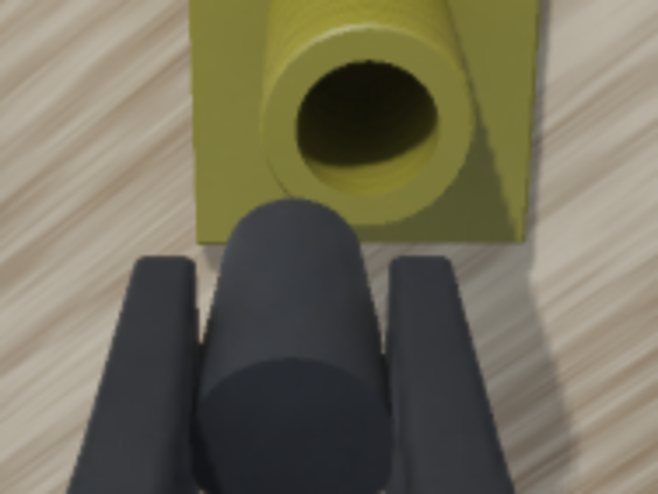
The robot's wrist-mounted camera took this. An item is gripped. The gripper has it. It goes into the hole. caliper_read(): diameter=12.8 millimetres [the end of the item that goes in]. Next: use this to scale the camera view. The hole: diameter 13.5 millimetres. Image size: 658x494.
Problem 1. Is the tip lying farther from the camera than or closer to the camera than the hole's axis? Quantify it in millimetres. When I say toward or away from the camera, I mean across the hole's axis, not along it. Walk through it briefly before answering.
Tip at (292, 261), hole at (367, 129)
Gap along the axis ≈ 29.7 mm
Pushed straight in, it lands at (295, 128)
Its miss has a component of 4.7 px closer to the camera
Scale that way ≈ 10.1 px/mm
Offset = 4.7 / 10.1 = 0.5 mm
Final answer: closer, 0.5 mm

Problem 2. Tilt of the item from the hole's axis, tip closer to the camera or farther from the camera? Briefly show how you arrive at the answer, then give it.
If it were straight, the item would be seen about 25° from end-on
It's seen about 26° from end-on
Its back end leans 26 - 25 = 1° farther from the camera, so its tip points closer to the camera
Final answer: closer

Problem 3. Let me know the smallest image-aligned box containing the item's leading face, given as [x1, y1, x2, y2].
[224, 198, 361, 321]

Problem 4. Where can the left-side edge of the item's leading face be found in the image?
(224, 264)

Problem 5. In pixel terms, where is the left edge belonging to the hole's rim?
(295, 132)

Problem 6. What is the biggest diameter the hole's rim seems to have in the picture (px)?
144 px

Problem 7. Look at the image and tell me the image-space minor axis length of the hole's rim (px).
135 px

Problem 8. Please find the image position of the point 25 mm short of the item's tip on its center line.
(291, 431)

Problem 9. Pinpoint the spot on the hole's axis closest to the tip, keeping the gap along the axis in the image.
(379, 263)
